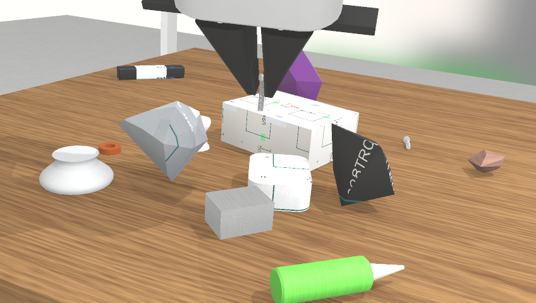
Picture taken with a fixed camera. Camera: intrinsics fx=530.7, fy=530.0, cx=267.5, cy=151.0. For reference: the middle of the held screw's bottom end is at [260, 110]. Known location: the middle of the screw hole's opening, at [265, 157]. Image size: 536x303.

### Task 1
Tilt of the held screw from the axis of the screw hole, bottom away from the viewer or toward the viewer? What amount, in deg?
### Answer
Toward, 2°
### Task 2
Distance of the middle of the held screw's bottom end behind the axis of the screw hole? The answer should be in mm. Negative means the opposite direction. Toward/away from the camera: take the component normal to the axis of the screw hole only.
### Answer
-29.8
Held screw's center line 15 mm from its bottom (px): [262, 88]
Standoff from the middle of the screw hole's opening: 44.7 mm
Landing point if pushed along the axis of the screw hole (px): [255, 172]
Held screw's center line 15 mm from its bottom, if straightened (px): [261, 88]
